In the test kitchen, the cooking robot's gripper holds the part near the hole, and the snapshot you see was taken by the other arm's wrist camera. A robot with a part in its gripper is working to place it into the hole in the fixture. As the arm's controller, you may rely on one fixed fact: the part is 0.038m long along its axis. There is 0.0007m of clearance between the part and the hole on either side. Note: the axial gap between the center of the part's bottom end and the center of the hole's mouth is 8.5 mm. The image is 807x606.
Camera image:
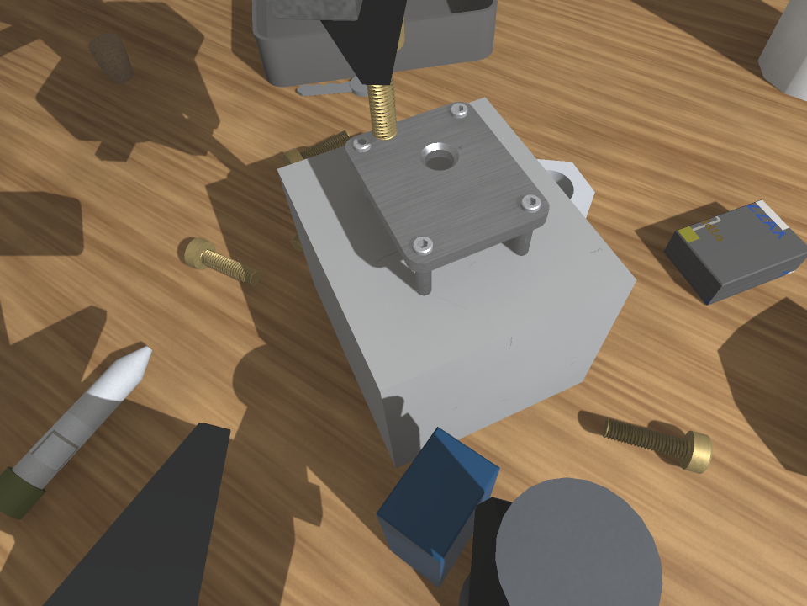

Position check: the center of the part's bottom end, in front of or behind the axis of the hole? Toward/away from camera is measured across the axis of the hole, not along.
behind

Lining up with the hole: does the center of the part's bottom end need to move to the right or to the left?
right

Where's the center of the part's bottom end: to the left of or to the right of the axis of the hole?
left
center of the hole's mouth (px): (439, 156)
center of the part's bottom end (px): (384, 132)
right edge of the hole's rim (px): (454, 155)
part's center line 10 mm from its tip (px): (382, 105)
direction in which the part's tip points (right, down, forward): [0.05, 0.53, 0.85]
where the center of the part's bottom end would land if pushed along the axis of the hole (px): (386, 152)
